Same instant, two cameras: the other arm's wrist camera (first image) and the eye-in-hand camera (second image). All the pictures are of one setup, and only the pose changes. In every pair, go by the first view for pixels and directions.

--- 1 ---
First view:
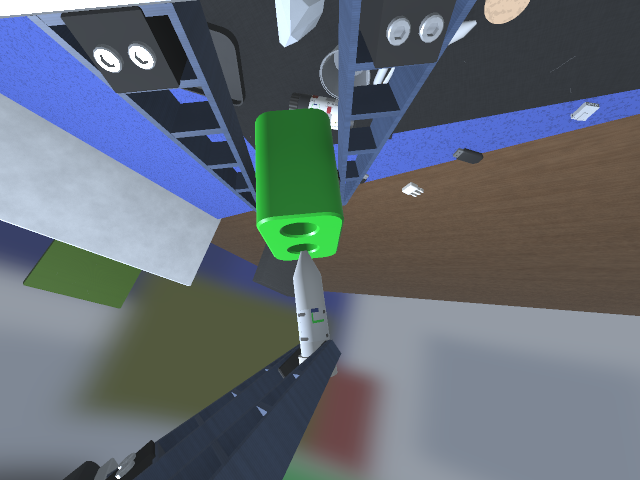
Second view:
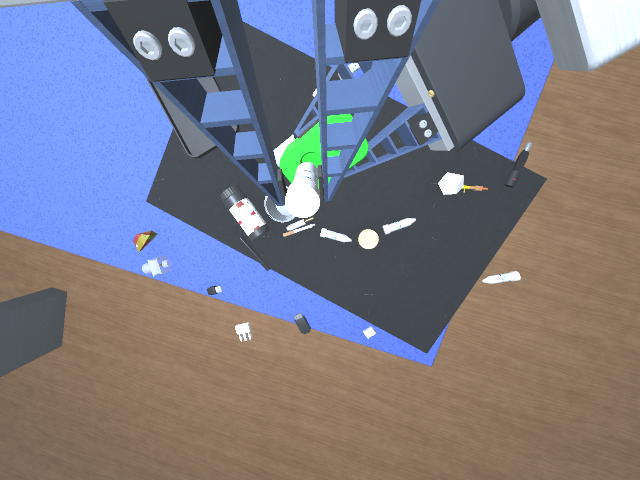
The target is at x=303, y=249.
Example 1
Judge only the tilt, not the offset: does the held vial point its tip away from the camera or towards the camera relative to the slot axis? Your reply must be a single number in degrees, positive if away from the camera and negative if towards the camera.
-6
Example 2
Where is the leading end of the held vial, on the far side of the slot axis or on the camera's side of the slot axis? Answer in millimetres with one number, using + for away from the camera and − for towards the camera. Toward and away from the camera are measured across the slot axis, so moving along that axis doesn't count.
3
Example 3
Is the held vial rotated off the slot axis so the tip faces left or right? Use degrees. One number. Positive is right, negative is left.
-2
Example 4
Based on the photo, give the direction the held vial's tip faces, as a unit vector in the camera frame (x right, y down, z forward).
[-0.13, -0.96, 0.24]

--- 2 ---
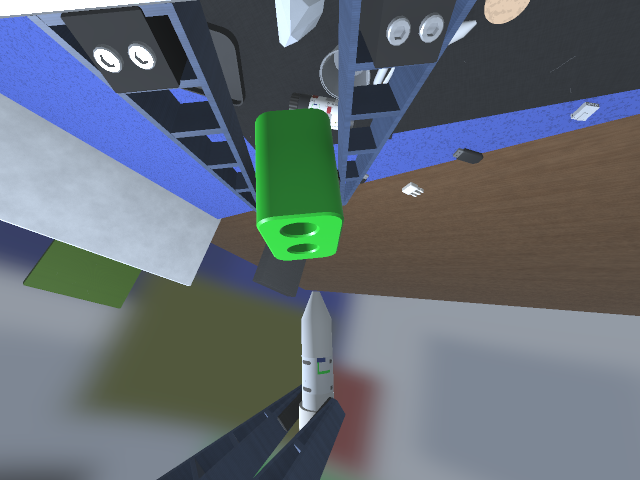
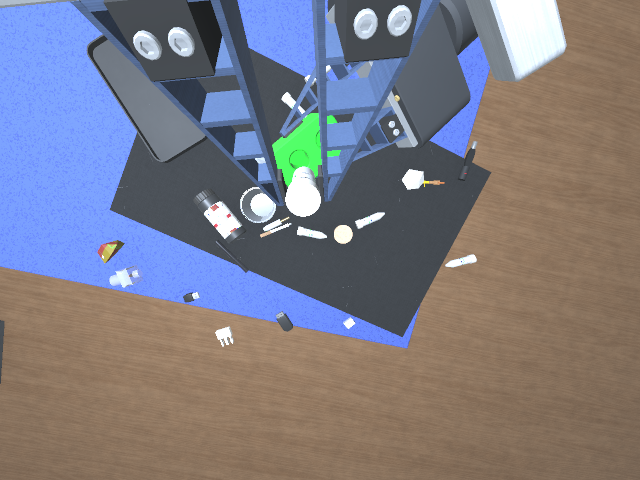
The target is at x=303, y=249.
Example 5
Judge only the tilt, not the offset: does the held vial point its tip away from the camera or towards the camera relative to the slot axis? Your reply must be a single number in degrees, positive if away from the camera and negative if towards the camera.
-7
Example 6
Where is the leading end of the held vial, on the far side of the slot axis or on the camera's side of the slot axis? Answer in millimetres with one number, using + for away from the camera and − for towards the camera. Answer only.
3
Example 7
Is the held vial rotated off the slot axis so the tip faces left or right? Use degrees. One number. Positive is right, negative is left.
4
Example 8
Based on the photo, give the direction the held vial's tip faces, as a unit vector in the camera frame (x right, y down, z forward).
[-0.03, -0.98, 0.22]

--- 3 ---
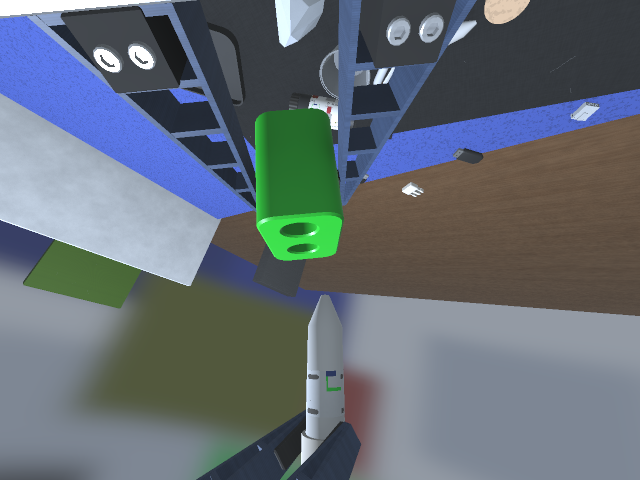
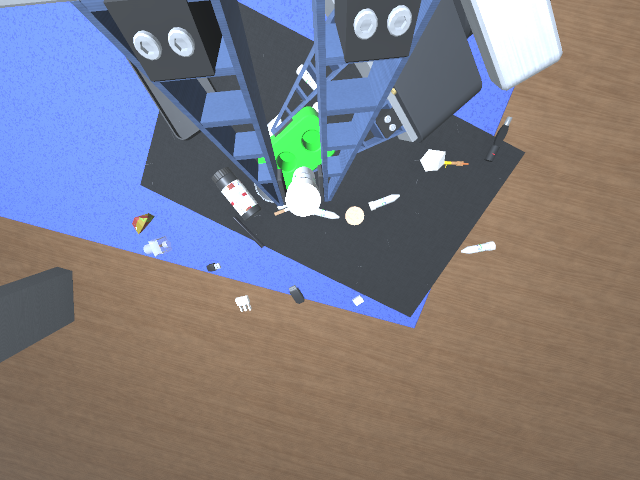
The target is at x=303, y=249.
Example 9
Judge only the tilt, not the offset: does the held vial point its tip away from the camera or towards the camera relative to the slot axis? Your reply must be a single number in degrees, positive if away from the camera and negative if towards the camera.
3
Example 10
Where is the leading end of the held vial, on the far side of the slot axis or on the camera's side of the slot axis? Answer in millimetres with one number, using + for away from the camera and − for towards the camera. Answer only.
-10
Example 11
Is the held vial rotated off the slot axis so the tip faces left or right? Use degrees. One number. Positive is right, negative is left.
6
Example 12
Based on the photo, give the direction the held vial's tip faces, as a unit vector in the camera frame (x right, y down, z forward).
[0.00, -0.92, 0.39]

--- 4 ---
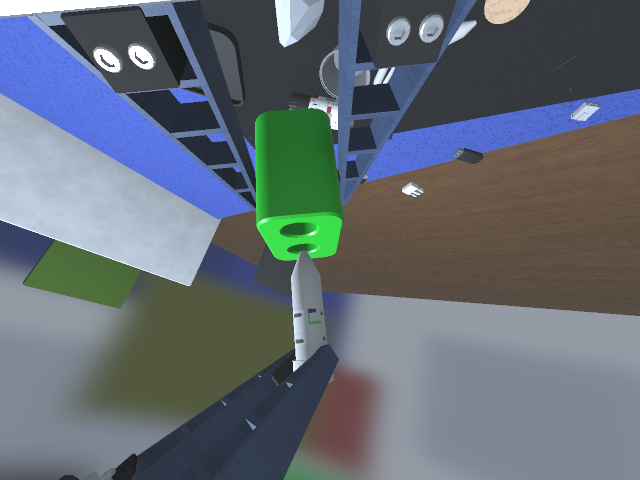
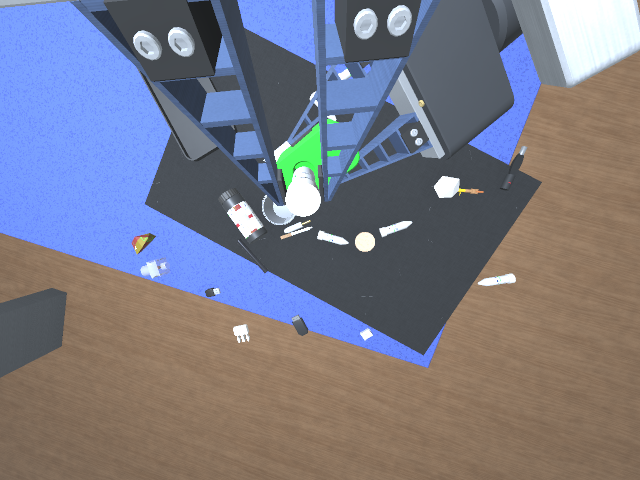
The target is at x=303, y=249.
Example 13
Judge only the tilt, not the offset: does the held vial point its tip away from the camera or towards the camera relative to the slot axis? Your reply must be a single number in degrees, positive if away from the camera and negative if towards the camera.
0
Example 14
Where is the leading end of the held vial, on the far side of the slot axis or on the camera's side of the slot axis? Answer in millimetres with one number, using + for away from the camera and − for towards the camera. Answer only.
0
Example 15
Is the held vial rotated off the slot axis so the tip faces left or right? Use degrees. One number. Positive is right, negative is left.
0
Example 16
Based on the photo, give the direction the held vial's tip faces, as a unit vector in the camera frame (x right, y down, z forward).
[-0.10, -0.94, 0.34]

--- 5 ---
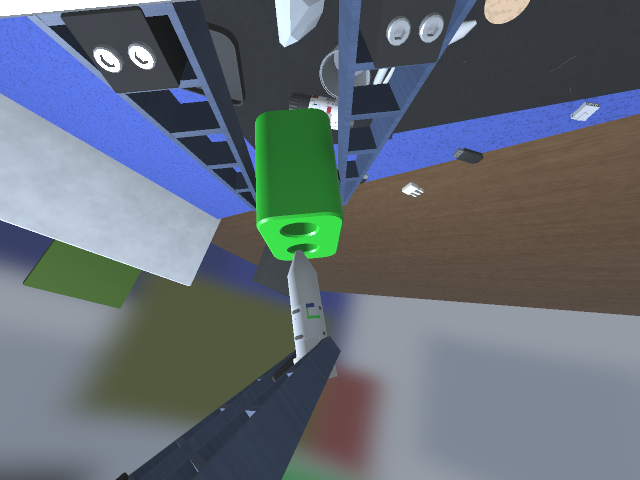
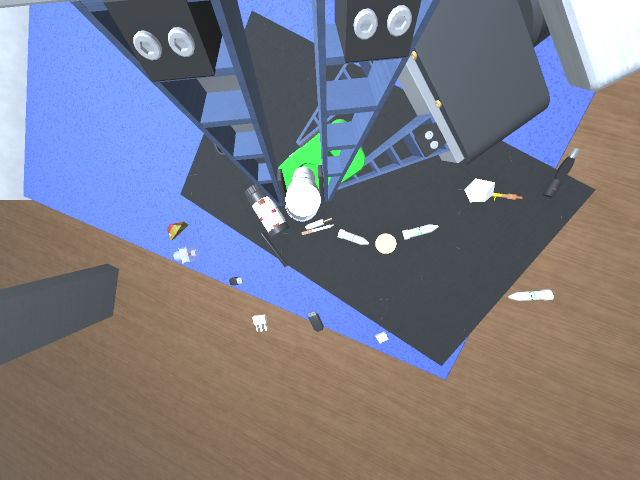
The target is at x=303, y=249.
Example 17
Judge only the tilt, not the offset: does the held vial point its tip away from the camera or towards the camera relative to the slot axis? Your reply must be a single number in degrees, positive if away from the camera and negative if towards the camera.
7
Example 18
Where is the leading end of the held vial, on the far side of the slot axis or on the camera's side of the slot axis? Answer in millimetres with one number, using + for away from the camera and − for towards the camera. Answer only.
2
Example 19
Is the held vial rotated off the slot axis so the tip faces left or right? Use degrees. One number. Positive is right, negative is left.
-3
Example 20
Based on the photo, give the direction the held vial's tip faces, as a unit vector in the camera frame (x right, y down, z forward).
[-0.16, -0.88, 0.45]

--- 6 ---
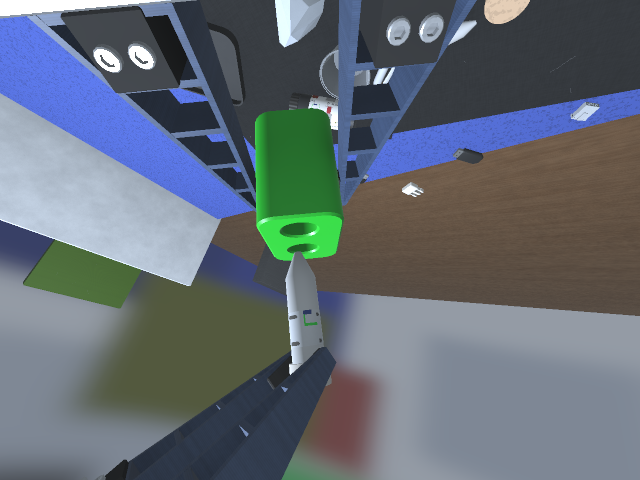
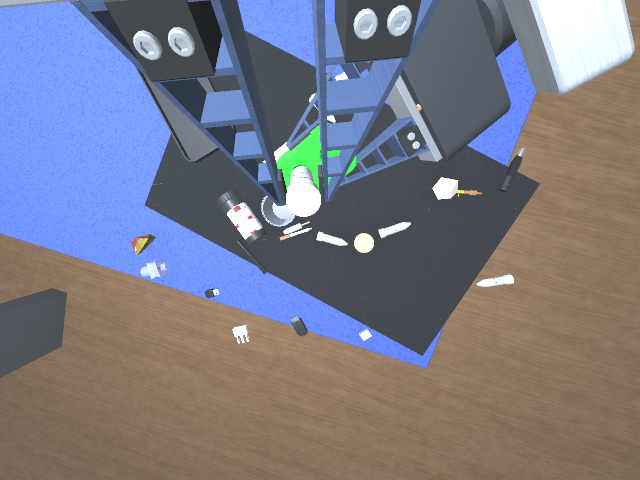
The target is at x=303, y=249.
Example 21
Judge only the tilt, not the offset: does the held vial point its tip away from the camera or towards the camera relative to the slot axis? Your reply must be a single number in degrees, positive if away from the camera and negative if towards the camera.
1
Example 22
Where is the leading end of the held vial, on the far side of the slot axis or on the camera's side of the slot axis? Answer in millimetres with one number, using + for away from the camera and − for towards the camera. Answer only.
-1
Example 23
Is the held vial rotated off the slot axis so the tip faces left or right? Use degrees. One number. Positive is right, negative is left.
-2
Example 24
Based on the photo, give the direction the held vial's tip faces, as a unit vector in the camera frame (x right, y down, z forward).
[-0.13, -0.93, 0.36]
